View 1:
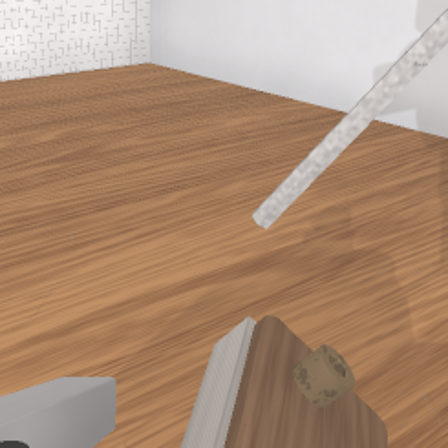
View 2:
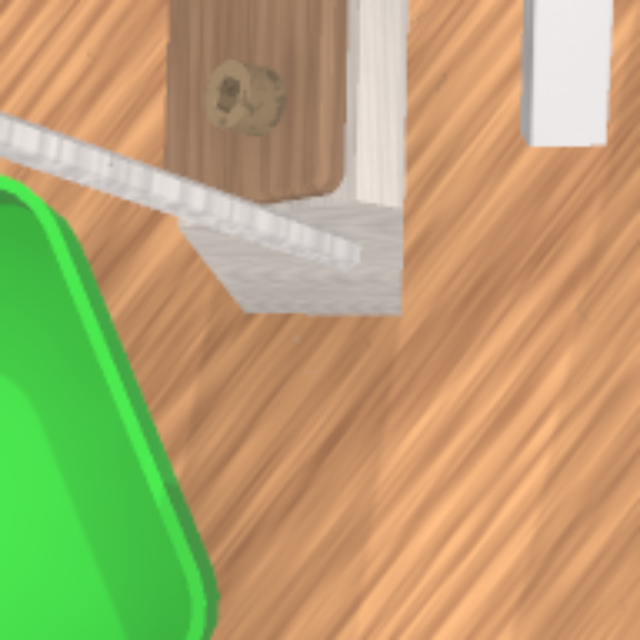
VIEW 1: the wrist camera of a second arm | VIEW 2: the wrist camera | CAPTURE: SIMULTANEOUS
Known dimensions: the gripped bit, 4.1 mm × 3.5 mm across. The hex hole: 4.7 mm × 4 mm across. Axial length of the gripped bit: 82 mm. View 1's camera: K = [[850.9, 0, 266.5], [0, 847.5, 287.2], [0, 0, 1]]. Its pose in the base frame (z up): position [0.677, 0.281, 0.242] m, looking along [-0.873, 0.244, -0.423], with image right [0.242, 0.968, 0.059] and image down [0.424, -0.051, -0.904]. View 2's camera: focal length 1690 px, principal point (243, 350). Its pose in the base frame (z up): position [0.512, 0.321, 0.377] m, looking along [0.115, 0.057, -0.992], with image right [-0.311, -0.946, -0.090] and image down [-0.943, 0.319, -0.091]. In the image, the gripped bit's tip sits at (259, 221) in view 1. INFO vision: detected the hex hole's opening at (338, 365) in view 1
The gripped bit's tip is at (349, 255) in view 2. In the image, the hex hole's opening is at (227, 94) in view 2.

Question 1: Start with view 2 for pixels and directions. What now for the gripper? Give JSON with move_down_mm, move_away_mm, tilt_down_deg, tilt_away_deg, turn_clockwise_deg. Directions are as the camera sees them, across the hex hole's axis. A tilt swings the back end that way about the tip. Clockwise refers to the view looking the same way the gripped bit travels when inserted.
{"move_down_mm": -15.5, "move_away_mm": 27.0, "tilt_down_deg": 7, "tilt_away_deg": 4, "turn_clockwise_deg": -2}
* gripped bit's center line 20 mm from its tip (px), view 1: (335, 142)
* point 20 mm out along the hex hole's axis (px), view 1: (436, 291)
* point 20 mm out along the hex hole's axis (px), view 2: (97, 62)
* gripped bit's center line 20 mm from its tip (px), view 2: (229, 213)
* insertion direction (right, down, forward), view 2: [0.74, 0.08, 0.66]
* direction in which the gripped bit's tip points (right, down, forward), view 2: [0.67, 0.18, 0.72]
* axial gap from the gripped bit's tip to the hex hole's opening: 0.4 mm
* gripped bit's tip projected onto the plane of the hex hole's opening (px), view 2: (351, 255)
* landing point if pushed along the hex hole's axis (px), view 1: (258, 222)
